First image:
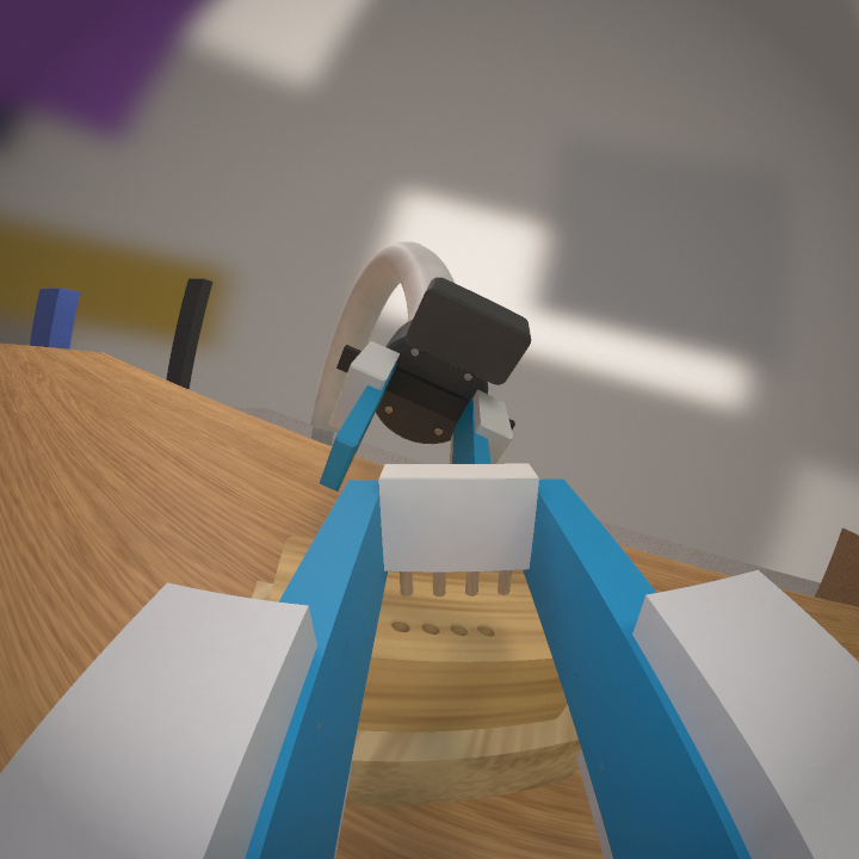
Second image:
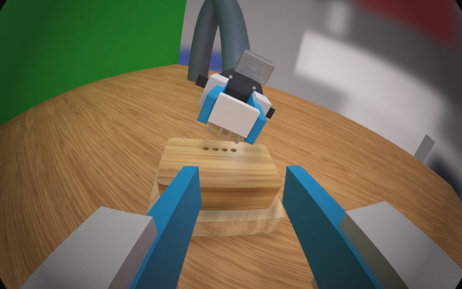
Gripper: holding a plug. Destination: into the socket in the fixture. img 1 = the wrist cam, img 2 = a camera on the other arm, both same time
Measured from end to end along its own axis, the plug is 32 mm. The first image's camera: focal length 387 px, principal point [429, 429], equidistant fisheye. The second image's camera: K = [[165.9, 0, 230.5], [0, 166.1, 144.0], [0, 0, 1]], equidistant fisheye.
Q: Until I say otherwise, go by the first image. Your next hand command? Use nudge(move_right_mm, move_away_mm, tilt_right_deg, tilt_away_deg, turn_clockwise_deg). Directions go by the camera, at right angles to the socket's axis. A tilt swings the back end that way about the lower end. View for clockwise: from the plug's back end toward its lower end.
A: nudge(0.7, 1.0, 13, 10, -13)
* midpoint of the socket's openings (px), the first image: [445, 628]
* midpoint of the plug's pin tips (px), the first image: [455, 592]
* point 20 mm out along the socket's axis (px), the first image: [467, 564]
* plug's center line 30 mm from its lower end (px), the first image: [458, 481]
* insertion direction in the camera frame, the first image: [-0.25, 0.96, 0.12]
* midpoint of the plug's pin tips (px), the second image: [222, 137]
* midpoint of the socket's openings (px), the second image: [219, 149]
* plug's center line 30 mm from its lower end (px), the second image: [238, 104]
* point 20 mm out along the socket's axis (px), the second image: [223, 129]
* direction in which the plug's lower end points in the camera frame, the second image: [-0.42, 0.79, 0.44]
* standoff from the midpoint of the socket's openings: 12.1 mm
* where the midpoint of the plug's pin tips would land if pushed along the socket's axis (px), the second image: [220, 148]
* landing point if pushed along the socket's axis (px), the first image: [442, 629]
